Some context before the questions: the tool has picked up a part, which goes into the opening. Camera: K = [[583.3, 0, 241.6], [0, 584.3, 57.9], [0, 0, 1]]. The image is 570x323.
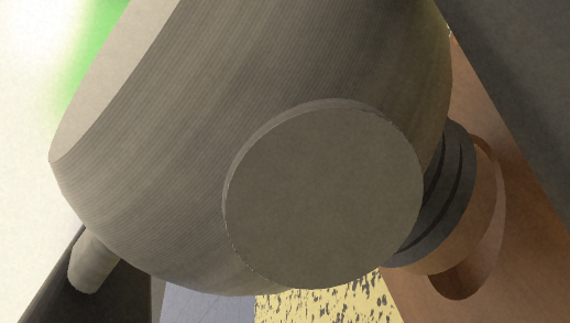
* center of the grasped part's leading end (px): [437, 207]
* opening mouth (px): [456, 213]
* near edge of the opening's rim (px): [504, 223]
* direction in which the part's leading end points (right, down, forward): [0.80, 0.53, 0.30]
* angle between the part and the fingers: 90°
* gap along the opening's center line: 4.6 mm
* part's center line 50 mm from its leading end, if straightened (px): [138, 146]
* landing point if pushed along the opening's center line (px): [463, 212]
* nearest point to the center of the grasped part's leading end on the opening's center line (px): [431, 208]
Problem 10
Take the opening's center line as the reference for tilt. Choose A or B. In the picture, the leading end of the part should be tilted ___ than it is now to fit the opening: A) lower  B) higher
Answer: B
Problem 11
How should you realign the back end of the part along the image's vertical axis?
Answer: Tilt it down
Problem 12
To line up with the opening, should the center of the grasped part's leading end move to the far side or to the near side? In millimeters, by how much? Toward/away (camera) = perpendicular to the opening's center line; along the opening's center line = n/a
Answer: far side, 2.0 mm
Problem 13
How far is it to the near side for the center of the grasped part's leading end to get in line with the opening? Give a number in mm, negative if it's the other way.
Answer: -2.0
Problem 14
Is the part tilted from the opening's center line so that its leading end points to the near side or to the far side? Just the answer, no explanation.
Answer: far side
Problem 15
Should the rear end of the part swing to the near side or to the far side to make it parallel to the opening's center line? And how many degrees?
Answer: far side, 15°
